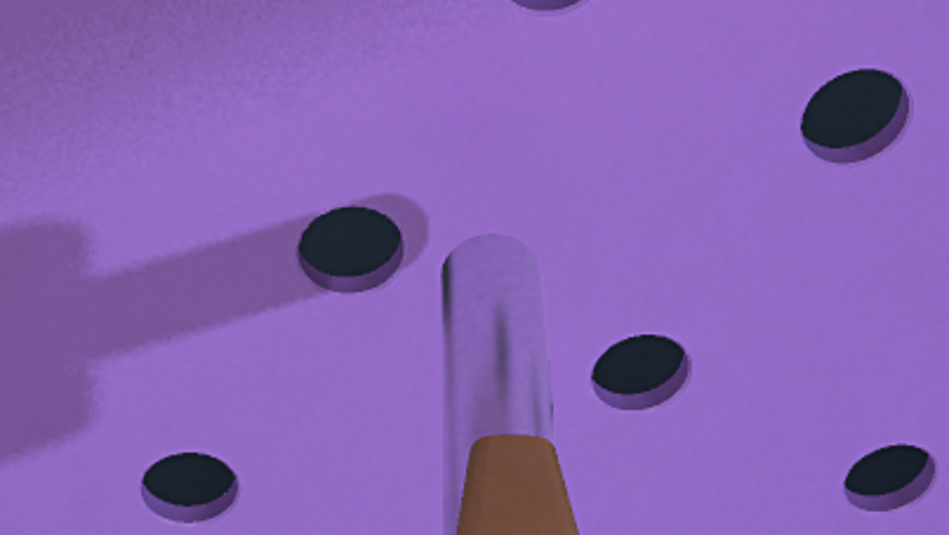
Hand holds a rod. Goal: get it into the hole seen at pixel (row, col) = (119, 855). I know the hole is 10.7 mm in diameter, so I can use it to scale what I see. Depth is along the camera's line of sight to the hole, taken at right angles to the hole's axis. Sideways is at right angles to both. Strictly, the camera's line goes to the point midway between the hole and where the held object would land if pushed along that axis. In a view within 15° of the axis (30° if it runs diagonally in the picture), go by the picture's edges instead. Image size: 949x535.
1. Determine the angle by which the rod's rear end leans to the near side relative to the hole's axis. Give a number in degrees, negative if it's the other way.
7.3
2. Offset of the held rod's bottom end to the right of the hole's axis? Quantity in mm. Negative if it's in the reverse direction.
-37.2
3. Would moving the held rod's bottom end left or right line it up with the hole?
Right
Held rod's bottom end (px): x=491, y=277
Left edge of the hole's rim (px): x=803, y=138
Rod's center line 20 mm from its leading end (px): x=497, y=403
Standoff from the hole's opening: 13.4 mm
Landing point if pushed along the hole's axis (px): x=473, y=194
